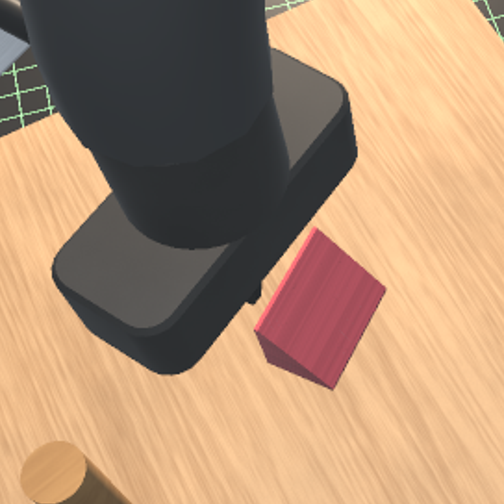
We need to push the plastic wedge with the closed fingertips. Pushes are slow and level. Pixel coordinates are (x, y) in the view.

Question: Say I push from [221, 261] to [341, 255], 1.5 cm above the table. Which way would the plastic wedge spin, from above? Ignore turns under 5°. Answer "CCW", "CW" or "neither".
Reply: CW
